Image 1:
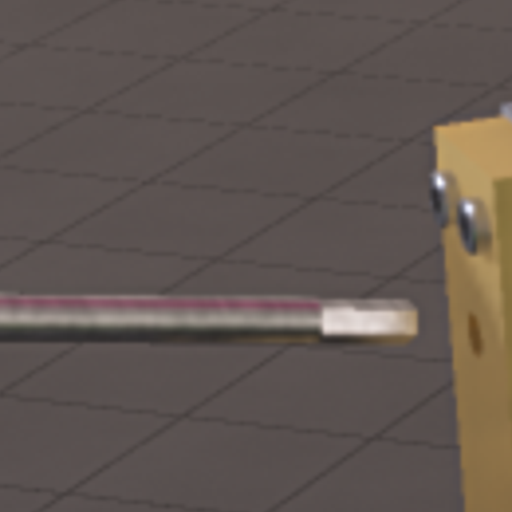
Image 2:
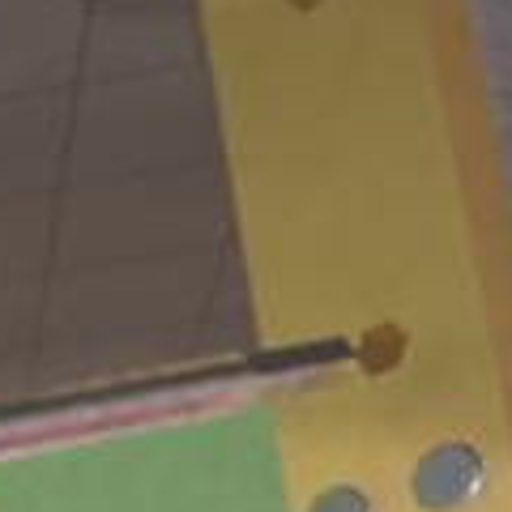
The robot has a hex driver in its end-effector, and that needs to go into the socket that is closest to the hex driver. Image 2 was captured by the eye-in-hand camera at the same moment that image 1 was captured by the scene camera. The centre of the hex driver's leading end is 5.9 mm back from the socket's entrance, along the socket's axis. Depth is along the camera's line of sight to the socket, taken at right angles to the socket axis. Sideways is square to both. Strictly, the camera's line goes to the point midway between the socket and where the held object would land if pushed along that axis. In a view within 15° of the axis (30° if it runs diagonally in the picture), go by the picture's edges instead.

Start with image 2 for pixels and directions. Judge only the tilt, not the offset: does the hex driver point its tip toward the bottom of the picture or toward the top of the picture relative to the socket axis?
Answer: Up

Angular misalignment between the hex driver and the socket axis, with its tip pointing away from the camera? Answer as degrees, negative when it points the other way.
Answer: -0.8

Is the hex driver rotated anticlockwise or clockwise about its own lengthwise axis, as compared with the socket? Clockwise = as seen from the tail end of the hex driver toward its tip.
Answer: Clockwise

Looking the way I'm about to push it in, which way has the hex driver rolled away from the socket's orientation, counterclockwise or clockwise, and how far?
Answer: Clockwise, 13.5°.

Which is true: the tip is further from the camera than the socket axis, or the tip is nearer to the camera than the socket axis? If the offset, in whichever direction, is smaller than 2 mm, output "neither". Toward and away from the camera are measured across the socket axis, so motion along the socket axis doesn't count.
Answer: neither

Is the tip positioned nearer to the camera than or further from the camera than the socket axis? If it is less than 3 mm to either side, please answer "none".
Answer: none

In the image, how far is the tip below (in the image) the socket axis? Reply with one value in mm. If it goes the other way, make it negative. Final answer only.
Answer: 1.7

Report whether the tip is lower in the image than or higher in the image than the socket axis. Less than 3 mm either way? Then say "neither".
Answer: neither
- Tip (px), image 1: (409, 322)
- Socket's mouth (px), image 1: (475, 336)
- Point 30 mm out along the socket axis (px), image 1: (149, 393)
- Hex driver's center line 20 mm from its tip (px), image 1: (211, 320)
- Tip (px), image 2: (339, 362)
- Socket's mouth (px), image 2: (381, 348)
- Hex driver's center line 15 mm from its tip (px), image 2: (183, 392)
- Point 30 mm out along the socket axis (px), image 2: (112, 269)
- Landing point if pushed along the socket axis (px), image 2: (388, 376)
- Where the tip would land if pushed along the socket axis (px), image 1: (472, 311)

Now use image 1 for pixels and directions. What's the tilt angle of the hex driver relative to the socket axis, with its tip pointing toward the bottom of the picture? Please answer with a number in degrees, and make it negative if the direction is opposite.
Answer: 9.0
